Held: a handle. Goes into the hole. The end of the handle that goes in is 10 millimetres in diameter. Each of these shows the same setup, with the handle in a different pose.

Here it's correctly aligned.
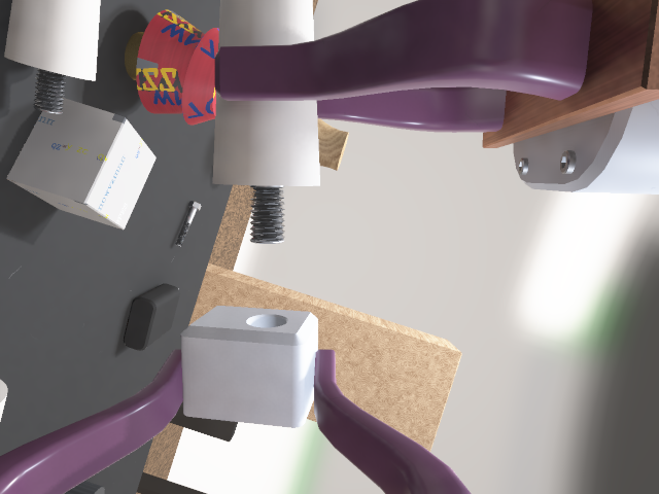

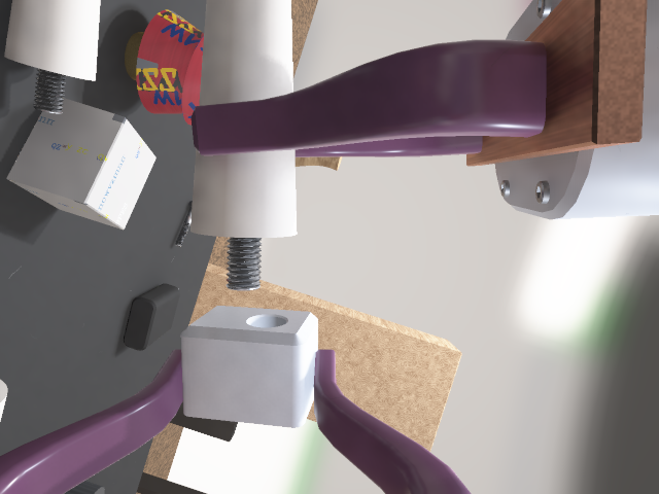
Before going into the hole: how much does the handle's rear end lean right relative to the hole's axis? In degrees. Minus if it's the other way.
2
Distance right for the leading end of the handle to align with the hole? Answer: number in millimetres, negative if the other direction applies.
7
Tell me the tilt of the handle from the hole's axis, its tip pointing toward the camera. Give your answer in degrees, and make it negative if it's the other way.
1
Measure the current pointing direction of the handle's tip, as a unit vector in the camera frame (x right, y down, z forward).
[-0.05, 0.99, 0.13]

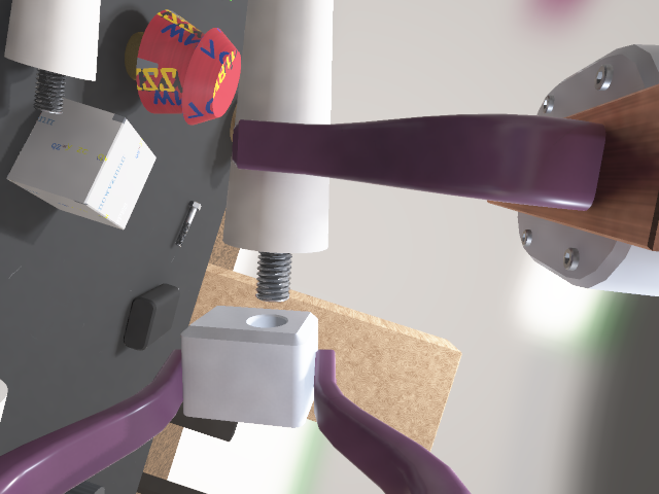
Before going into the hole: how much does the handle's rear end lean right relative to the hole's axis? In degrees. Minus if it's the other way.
3
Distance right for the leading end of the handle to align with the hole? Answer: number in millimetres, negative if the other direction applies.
-1
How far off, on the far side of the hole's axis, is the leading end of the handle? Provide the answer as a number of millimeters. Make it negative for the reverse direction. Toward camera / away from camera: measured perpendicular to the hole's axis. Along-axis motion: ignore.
0
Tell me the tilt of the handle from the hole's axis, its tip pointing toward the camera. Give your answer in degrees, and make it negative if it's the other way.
-1
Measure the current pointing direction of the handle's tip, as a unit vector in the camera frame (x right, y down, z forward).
[-0.08, 0.98, 0.17]

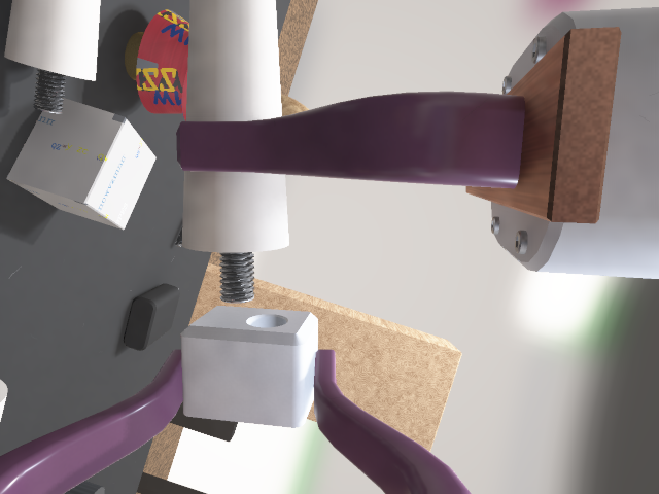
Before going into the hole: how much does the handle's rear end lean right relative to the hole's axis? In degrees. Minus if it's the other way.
0
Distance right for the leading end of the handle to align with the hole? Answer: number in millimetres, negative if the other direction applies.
8
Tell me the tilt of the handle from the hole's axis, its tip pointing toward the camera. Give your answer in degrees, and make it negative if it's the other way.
0
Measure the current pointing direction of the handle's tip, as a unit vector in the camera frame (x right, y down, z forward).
[-0.02, 0.99, 0.16]

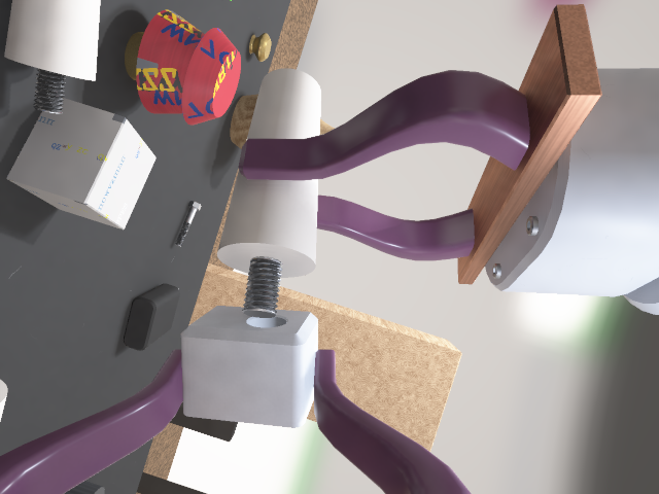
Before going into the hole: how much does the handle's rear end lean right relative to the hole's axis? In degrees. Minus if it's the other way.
8
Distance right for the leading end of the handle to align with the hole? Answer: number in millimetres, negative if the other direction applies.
2
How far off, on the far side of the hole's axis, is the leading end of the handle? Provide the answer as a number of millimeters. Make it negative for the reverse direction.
-2
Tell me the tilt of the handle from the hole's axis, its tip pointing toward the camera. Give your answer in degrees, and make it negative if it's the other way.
31
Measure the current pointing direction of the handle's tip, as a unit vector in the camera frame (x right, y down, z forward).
[-0.08, 0.92, -0.38]

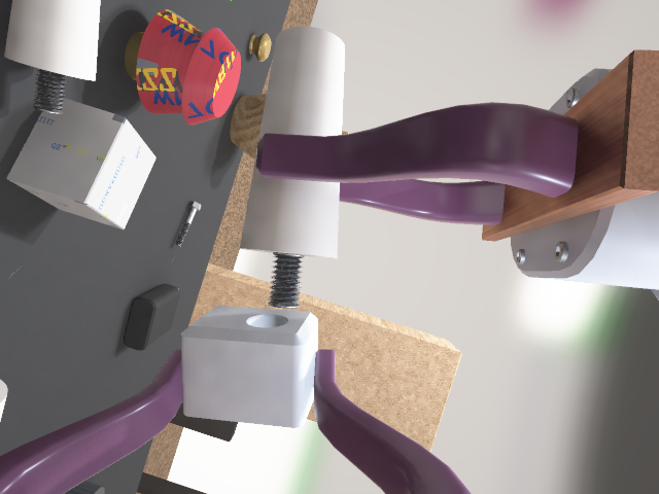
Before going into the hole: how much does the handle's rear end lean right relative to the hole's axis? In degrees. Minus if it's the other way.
6
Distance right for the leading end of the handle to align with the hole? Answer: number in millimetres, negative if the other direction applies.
-5
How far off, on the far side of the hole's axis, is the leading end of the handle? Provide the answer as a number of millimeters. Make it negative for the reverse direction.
5
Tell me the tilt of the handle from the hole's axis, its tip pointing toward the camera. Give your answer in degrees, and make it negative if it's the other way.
11
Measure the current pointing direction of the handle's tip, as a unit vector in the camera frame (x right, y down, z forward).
[-0.10, 0.99, -0.04]

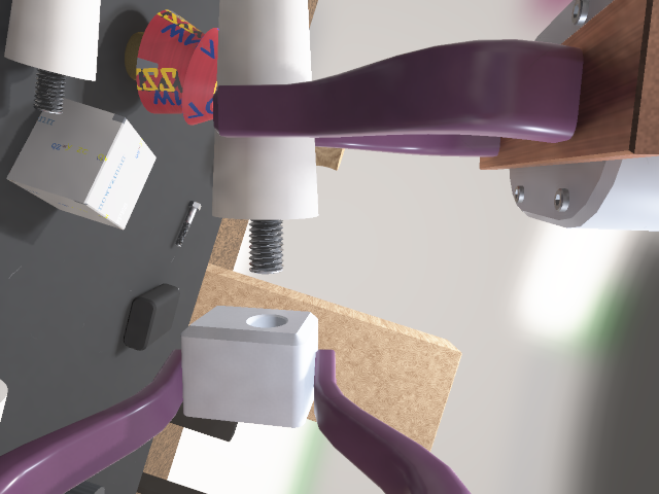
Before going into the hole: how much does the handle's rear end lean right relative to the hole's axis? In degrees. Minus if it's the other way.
0
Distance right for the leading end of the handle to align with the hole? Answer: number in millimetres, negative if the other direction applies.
0
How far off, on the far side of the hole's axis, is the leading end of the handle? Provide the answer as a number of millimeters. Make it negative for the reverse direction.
0
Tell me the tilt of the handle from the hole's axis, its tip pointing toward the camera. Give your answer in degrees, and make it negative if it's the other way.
0
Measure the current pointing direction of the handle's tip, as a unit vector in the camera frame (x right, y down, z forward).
[-0.02, 0.99, 0.16]

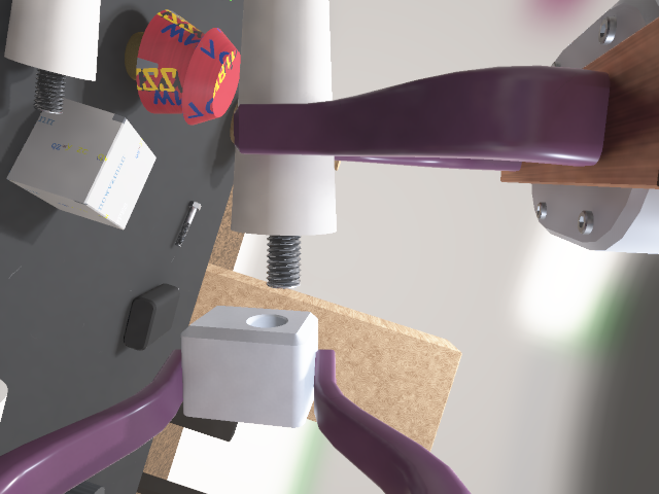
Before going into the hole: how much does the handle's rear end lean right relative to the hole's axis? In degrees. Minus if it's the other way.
0
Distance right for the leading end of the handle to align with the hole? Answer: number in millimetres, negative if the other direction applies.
-5
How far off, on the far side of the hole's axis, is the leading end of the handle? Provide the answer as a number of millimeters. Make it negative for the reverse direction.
-1
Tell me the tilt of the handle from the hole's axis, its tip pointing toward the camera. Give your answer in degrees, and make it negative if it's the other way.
1
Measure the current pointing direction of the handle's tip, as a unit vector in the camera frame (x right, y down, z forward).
[-0.03, 0.99, 0.14]
